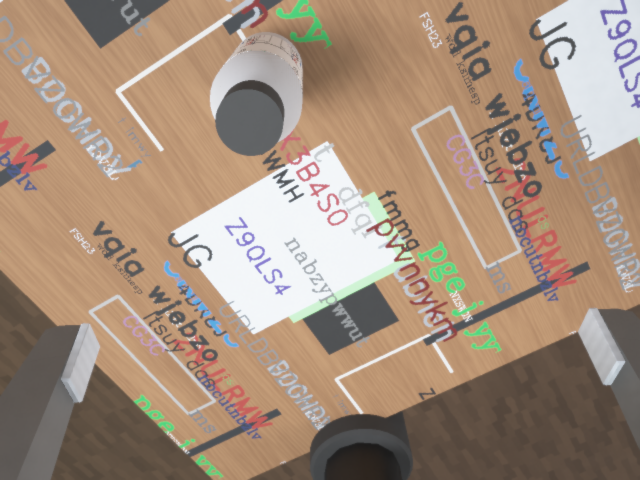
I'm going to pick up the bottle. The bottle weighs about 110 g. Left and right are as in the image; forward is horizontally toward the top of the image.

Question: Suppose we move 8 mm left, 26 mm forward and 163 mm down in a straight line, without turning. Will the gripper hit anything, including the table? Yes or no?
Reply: No
